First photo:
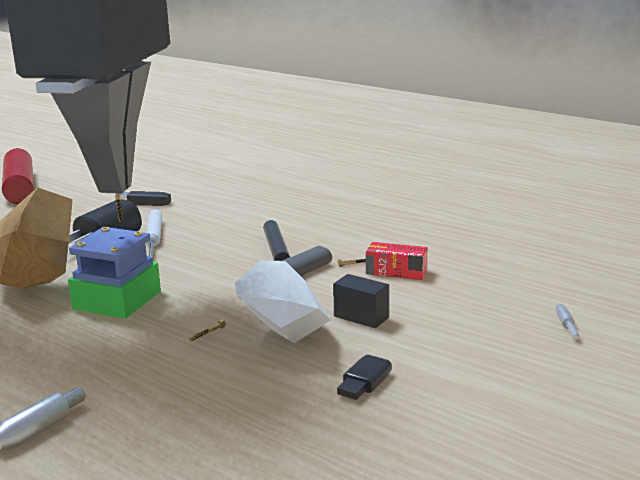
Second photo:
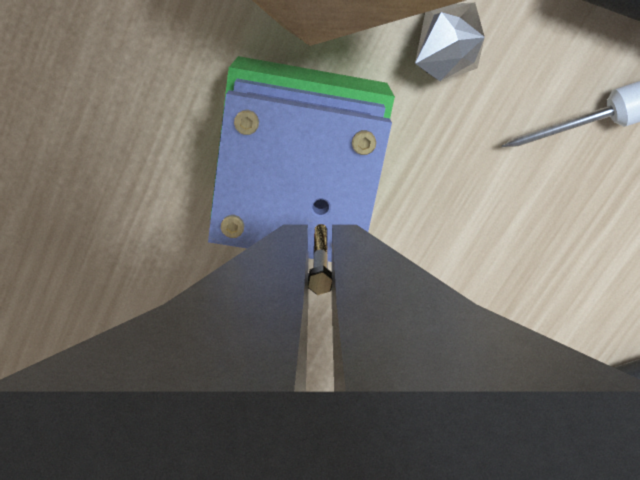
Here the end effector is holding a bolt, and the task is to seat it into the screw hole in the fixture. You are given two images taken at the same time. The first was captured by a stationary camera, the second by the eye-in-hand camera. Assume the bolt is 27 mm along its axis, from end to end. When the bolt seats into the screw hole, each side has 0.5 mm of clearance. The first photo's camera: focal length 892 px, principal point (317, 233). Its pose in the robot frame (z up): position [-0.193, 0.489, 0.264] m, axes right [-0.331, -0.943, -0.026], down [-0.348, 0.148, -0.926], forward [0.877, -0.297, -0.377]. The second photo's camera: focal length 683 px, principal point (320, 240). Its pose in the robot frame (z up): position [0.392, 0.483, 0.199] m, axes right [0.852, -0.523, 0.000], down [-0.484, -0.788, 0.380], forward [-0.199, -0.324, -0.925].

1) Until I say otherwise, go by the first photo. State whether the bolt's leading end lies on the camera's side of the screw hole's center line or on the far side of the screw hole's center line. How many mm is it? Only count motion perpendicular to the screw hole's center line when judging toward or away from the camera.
0 mm

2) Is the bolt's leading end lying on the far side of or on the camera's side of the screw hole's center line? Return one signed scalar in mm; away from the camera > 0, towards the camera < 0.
0

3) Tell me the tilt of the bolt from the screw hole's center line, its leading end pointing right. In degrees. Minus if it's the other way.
-0.3

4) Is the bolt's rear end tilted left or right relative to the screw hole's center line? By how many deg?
Right, 0.3 degrees
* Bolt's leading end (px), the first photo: (120, 219)
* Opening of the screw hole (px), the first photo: (121, 237)
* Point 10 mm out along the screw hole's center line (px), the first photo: (120, 223)
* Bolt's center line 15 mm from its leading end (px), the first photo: (118, 198)
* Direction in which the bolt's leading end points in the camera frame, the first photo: [0.02, 0.92, 0.38]
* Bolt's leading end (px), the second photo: (320, 229)
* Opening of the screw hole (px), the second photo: (320, 207)
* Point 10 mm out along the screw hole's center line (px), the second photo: (320, 222)
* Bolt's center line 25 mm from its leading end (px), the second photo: (320, 278)
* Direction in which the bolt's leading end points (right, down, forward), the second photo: [0.01, -0.39, 0.92]
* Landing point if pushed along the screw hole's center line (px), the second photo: (320, 210)
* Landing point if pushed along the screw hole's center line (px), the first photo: (122, 237)
